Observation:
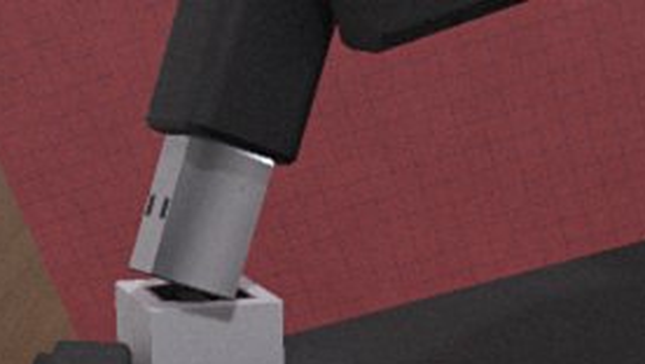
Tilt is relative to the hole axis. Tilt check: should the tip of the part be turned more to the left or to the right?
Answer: right

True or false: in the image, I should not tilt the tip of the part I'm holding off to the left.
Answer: True

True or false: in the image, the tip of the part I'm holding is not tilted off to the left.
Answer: False

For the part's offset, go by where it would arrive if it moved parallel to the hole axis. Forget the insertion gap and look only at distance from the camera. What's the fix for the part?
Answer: Move it away from the camera.

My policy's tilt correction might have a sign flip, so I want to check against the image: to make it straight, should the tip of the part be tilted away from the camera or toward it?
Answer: The tip should be tilted away from the camera.

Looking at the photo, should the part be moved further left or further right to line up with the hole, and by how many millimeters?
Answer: Further right, 1.6 mm

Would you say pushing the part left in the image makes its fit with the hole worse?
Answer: Yes
